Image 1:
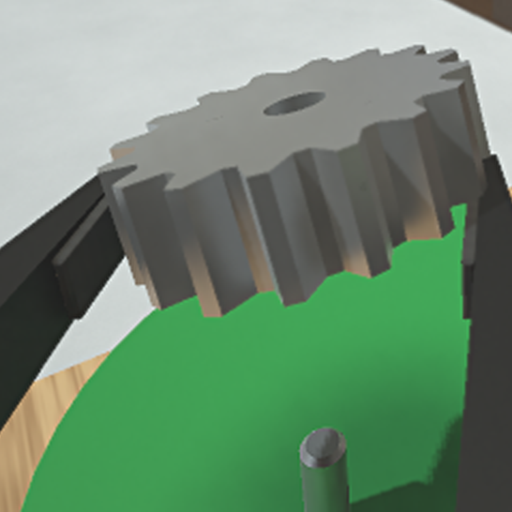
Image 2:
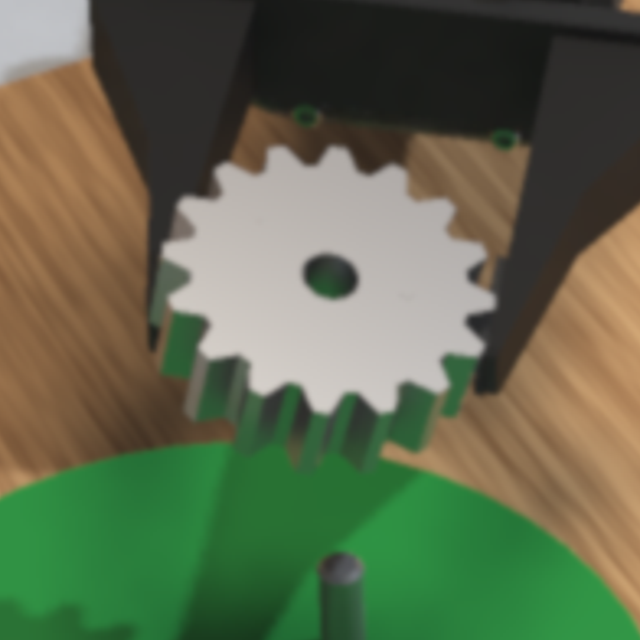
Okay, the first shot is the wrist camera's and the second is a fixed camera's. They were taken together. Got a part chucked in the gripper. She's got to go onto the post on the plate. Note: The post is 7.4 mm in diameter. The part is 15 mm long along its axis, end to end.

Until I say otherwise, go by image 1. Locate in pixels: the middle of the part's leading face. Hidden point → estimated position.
(323, 205)
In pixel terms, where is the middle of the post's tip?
(322, 442)
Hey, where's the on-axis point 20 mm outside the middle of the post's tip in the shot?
(315, 347)
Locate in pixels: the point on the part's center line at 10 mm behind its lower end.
(305, 139)
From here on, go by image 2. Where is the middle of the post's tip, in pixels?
(340, 563)
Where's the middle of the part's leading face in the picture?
(312, 340)
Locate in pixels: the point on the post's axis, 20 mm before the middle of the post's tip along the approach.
(336, 473)
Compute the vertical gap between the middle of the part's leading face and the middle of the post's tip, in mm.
46.4
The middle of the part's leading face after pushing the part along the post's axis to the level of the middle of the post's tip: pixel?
(323, 558)
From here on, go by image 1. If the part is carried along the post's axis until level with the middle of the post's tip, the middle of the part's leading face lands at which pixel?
(338, 447)
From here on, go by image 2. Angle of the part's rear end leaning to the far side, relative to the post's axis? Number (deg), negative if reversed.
-12
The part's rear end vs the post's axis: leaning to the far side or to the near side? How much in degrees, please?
12° to the near side
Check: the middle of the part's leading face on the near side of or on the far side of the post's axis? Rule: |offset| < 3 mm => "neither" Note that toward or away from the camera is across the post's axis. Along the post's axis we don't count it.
neither
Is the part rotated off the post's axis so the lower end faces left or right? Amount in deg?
11° left
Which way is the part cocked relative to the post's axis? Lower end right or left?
left
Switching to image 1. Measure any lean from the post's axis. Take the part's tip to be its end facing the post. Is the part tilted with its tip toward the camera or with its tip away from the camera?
It's tilted 12° with its tip toward the camera.
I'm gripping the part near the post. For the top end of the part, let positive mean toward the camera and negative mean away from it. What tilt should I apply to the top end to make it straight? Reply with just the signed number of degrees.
12
